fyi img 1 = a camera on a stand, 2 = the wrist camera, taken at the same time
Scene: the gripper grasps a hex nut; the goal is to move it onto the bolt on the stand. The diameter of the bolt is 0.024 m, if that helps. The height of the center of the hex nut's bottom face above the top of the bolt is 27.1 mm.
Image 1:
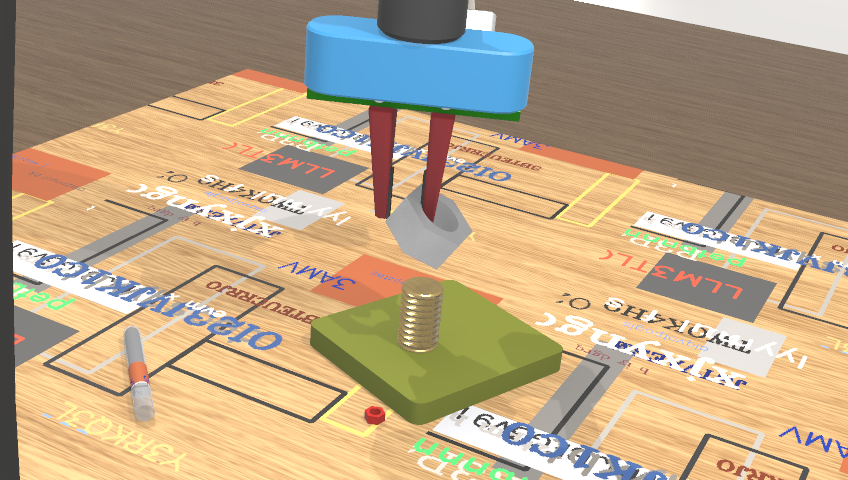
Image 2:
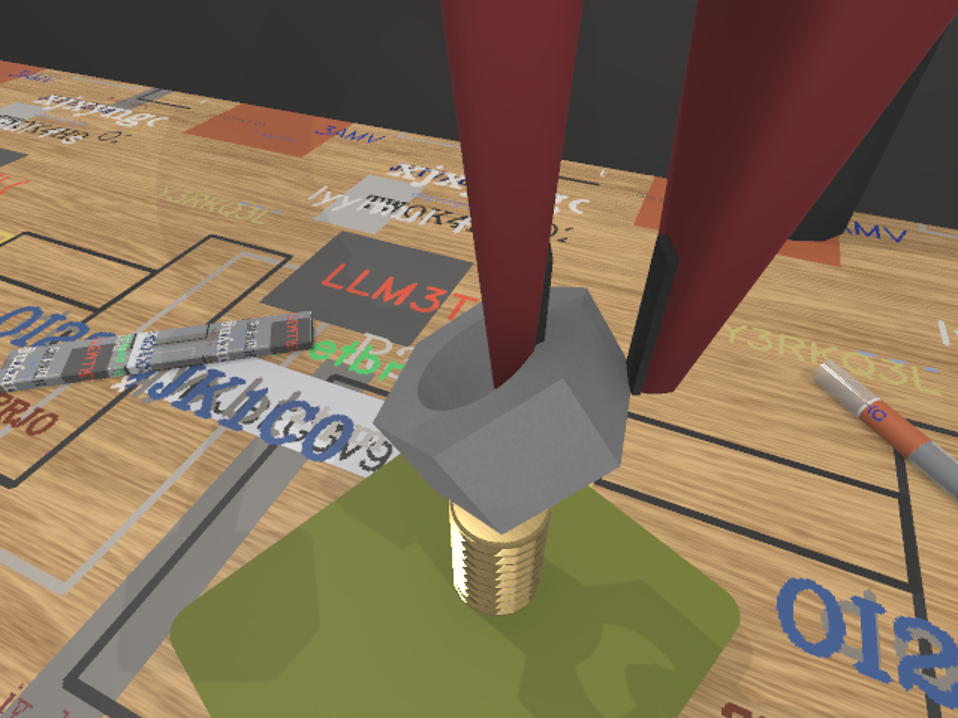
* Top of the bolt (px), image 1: (423, 285)
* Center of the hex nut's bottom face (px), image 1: (418, 238)
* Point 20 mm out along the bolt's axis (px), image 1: (426, 253)
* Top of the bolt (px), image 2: (500, 498)
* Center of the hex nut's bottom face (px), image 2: (532, 433)
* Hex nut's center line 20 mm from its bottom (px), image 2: (477, 359)
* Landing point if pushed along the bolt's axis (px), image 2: (524, 510)
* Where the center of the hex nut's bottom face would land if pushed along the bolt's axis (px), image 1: (414, 282)
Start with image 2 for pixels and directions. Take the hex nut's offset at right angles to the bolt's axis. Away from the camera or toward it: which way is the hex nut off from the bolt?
toward
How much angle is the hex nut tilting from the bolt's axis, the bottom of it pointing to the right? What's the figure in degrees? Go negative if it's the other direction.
+32
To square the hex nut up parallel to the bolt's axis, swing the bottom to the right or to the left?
Left
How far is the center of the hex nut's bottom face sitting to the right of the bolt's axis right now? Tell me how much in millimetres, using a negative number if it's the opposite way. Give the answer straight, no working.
+5.6
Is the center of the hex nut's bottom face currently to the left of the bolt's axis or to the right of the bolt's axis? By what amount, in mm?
Right, 5.6 mm
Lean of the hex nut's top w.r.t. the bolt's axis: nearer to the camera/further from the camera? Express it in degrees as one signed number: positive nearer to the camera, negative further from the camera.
-6
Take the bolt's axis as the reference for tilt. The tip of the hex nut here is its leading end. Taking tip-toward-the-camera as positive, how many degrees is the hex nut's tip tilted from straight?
6 degrees
